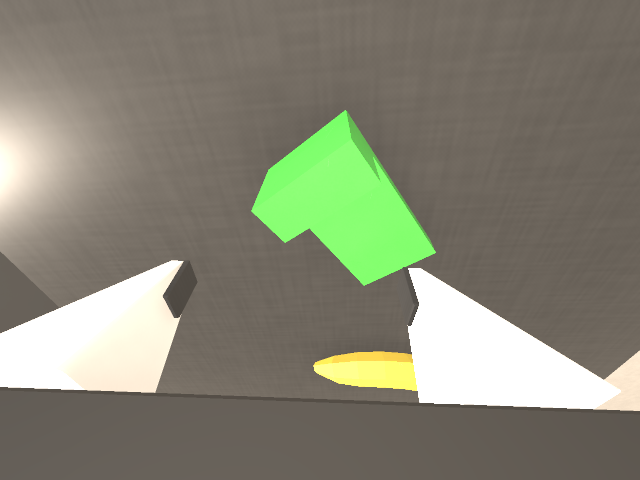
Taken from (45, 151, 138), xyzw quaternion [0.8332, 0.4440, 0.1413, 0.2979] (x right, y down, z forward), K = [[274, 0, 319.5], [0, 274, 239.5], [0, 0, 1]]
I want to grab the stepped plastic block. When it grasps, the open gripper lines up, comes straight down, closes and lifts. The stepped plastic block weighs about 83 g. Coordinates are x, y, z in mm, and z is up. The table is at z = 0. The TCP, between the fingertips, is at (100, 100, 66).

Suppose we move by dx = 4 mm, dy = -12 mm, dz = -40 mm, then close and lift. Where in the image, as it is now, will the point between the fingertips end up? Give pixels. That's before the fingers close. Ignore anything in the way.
(289, 231)

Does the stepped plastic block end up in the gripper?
No.

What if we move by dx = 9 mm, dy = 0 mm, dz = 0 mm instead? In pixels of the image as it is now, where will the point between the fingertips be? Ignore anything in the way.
(309, 287)

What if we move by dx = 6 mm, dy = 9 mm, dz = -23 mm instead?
(324, 236)
